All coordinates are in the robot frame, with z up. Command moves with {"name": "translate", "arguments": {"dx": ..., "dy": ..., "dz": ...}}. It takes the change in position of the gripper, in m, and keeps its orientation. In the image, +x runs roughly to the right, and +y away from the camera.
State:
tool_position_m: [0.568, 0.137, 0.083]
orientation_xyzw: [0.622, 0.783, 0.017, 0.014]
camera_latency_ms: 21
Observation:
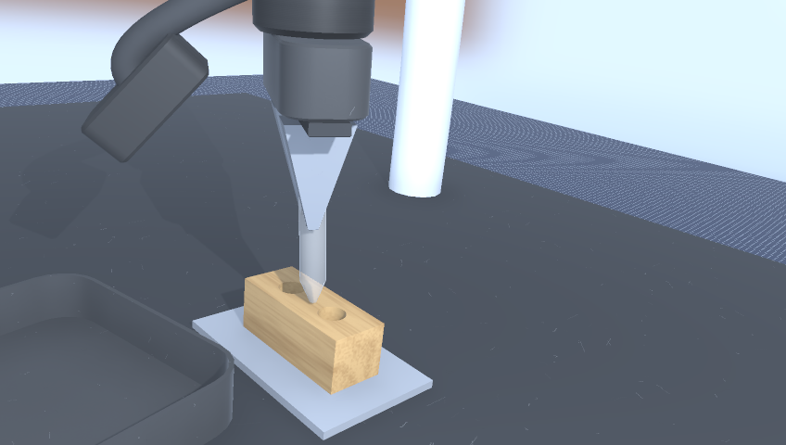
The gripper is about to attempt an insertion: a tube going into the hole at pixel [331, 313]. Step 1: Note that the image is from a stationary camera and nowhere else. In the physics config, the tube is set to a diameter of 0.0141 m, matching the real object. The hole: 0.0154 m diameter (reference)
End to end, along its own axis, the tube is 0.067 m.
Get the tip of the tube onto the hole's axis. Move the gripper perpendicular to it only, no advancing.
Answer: {"name": "translate", "arguments": {"dx": 0.011, "dy": -0.007, "dz": 0.000}}

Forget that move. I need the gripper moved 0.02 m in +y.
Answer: {"name": "translate", "arguments": {"dx": 0.000, "dy": 0.020, "dz": 0.000}}
